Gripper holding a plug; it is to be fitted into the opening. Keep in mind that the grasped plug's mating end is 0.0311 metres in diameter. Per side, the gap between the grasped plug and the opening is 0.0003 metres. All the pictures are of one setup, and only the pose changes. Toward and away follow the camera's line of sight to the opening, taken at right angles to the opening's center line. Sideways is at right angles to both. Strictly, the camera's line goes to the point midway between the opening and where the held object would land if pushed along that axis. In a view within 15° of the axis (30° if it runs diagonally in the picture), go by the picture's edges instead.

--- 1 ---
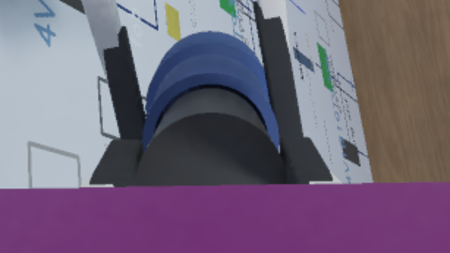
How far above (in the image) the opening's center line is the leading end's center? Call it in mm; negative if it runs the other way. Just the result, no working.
0
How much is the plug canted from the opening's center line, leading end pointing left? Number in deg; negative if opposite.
0

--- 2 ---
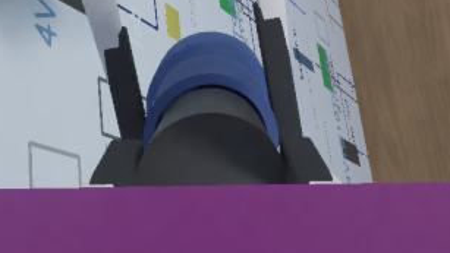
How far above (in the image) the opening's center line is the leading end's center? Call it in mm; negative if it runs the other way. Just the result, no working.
0
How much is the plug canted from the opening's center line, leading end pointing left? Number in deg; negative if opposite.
0

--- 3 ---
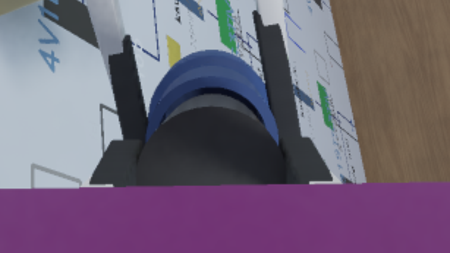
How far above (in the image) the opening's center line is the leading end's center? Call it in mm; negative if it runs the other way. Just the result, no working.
0
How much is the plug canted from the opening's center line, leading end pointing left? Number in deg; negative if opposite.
0

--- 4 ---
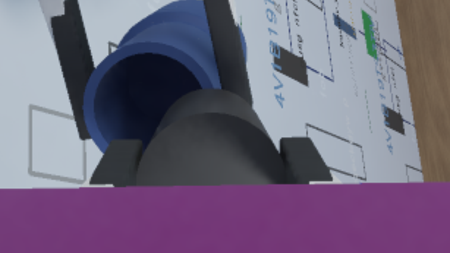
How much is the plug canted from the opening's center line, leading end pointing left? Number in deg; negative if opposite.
4
